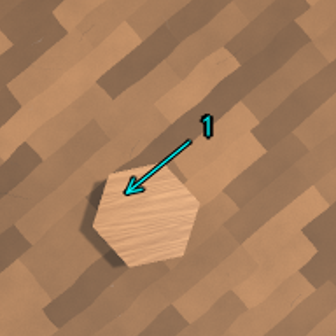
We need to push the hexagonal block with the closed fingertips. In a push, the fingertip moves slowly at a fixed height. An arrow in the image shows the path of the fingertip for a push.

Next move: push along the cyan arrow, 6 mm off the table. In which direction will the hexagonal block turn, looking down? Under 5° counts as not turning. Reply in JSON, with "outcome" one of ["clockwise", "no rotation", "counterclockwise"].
{"outcome": "counterclockwise"}
